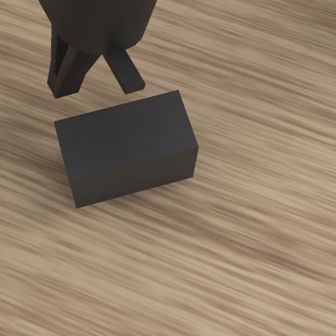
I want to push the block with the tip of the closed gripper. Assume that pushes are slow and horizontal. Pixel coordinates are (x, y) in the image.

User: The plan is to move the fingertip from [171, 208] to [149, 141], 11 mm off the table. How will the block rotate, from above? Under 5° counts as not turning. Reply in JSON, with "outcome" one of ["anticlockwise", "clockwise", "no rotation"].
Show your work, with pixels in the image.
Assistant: In the image, it goes mostly up.
The center of mass is at [126, 150]. Projected to the push's height, it's at [126, 159].
The push's line passes right of the center of mass.
Pushing up, right of the center of mass, turns it counterclockwise.
Answer: {"outcome": "anticlockwise"}
